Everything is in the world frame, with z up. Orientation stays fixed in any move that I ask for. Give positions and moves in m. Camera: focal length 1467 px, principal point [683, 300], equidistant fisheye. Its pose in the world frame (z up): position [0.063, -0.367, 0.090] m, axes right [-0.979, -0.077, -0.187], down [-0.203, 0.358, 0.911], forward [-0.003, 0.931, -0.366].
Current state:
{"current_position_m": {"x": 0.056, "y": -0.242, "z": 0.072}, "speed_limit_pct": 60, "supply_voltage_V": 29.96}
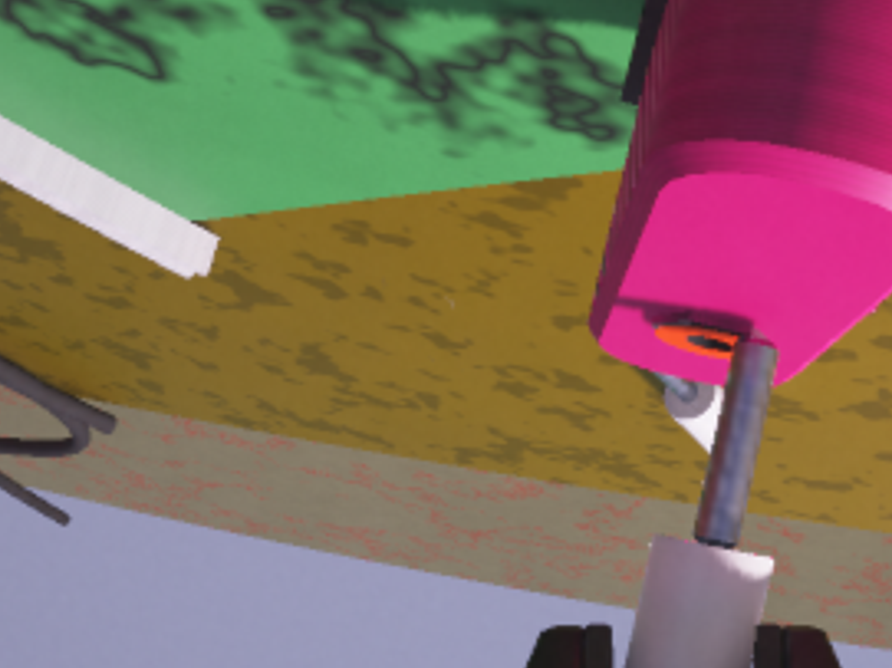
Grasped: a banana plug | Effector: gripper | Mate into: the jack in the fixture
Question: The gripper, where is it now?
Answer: {"x": 0.056, "y": -0.242, "z": 0.072}
